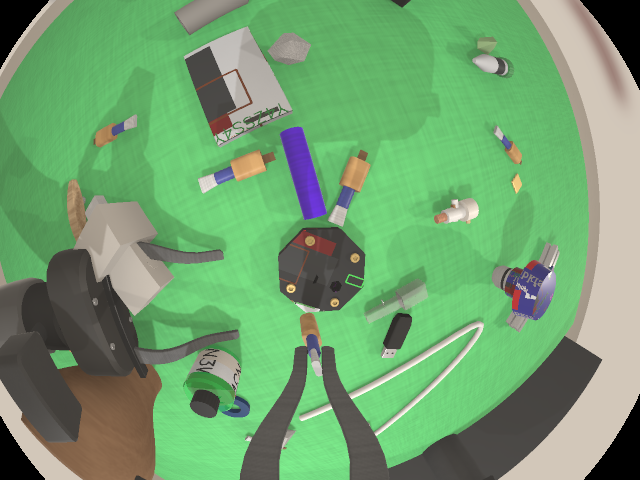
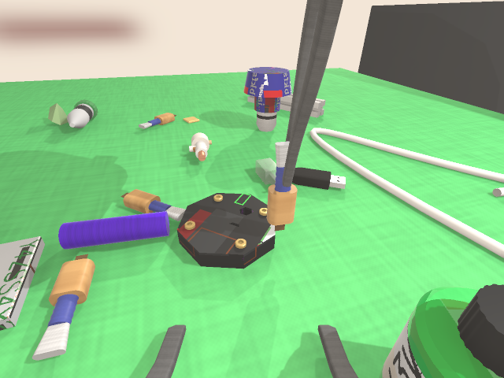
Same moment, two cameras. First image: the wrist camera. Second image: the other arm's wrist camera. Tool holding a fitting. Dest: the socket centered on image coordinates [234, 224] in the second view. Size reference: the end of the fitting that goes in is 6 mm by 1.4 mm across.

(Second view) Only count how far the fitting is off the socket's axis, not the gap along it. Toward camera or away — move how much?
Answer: 7 mm away from the camera.

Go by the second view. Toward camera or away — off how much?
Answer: 7 mm toward the camera.

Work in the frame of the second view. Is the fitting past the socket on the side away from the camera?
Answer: No

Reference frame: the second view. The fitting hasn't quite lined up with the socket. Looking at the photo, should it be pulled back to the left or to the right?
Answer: It should be pulled back to the left.

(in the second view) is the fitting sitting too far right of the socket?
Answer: yes

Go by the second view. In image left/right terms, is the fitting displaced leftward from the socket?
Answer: No

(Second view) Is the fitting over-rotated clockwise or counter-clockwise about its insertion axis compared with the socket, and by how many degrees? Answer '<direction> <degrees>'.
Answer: counter-clockwise 38
